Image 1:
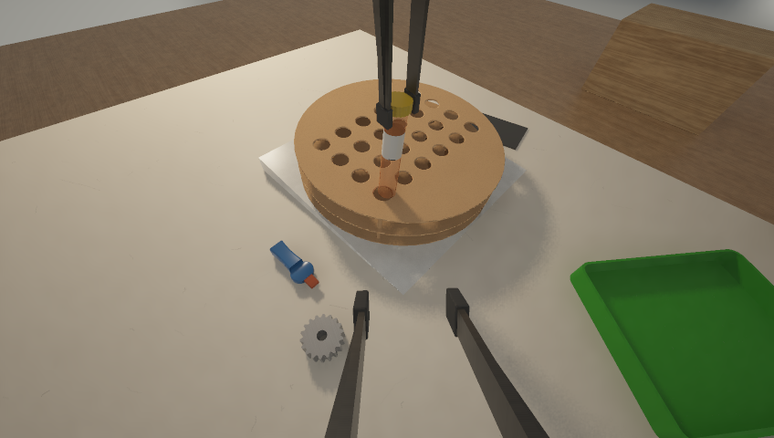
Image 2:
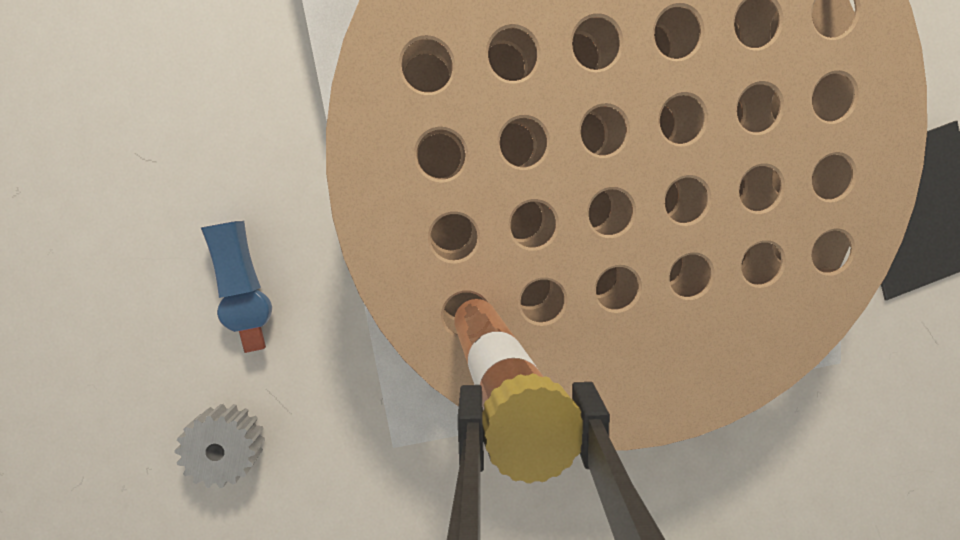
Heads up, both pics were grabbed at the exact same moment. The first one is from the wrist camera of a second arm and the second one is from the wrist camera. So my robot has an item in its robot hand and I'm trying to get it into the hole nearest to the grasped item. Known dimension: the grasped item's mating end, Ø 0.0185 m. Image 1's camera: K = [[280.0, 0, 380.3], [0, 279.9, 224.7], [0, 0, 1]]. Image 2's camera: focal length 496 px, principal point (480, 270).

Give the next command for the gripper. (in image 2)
Tilt the item's tail end 3 deg to the left and 2 deg away from the viewer, pivoting on its tip. Shift the item 3.2 mm to the left and 3.1 mm toward the viewer. Then guide it straight in.
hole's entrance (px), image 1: (382, 193)
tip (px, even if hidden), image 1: (386, 192)
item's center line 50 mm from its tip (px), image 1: (391, 155)
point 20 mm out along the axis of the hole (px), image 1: (384, 180)
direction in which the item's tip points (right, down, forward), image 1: [-0.07, 0.60, 0.80]
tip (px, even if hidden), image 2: (475, 319)
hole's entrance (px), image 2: (466, 314)
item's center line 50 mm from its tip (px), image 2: (495, 357)
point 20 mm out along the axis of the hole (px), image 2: (470, 329)
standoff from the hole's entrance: 0.6 mm
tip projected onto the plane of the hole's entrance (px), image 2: (475, 319)
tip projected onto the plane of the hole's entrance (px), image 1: (386, 192)
